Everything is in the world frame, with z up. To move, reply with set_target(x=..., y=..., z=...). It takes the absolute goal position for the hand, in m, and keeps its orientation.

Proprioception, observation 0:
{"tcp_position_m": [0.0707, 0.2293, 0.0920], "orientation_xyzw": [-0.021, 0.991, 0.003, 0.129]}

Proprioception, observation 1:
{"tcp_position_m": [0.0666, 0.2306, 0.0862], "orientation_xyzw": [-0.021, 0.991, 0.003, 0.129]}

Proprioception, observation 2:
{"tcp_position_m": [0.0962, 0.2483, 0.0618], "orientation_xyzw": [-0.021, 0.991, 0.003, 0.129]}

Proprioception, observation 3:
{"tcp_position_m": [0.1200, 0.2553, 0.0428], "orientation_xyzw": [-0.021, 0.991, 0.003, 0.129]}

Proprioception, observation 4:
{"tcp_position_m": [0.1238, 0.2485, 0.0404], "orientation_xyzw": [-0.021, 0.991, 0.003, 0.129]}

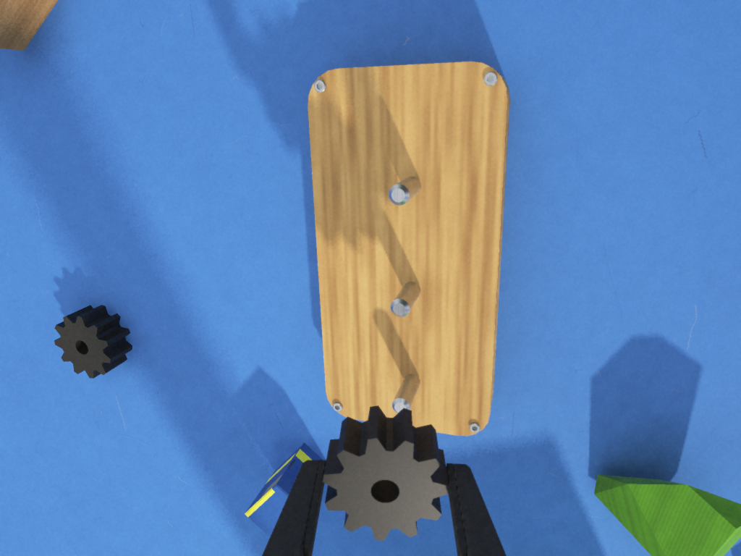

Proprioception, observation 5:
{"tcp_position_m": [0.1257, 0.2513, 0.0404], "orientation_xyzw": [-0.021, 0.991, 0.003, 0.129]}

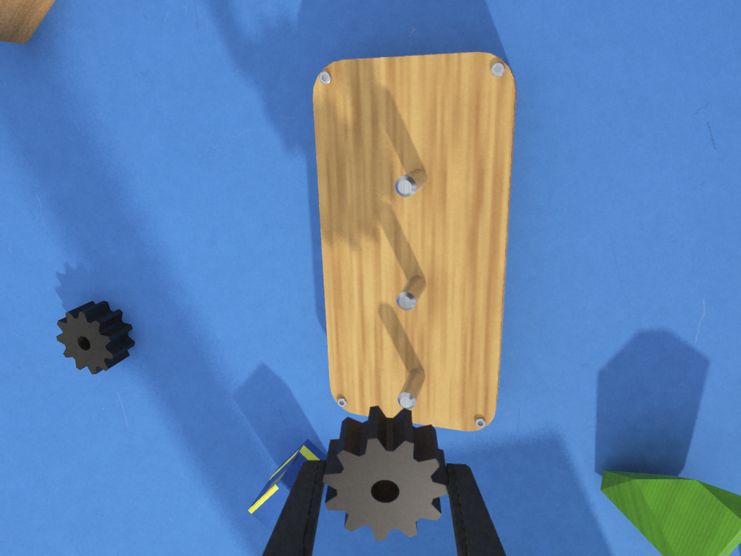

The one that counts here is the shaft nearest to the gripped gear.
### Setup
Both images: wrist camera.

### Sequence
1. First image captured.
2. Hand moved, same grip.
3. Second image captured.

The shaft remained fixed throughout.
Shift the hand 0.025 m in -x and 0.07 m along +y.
set_target(x=0.1007, y=0.3213, z=0.0404)
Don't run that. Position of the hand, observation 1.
[0.0666, 0.2306, 0.0862]
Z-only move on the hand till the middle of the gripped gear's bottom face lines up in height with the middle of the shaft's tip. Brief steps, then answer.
Now at [0.1257, 0.2513, 0.0404]
Move by [0.0000, 0.0000, -0.0300]
x: 0.1257 + 0.0000 = 0.1257
y: 0.2513 + 0.0000 = 0.2513
z: 0.0404 - 0.0300 = 0.0104
=> set_target(x=0.1257, y=0.2513, z=0.0104)
